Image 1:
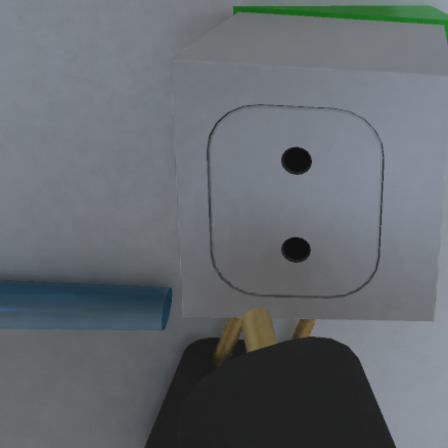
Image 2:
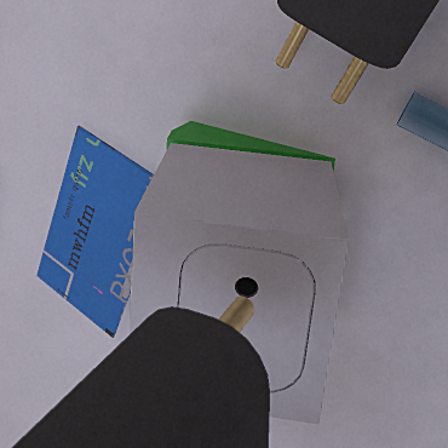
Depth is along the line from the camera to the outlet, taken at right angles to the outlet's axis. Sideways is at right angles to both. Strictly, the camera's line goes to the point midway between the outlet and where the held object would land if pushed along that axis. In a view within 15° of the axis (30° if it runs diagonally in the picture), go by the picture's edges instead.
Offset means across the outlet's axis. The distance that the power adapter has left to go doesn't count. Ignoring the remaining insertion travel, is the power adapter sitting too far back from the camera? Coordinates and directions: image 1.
Yes.
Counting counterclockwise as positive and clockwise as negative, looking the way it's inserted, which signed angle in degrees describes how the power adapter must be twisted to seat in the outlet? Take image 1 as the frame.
-5°
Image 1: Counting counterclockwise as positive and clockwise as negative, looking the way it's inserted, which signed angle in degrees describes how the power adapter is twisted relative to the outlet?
5°
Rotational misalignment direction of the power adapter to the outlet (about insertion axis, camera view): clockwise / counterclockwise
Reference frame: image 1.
counterclockwise
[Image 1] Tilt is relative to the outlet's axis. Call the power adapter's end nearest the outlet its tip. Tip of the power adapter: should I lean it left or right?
Right.
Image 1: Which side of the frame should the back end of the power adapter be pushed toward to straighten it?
Left
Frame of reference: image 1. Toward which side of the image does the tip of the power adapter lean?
Left
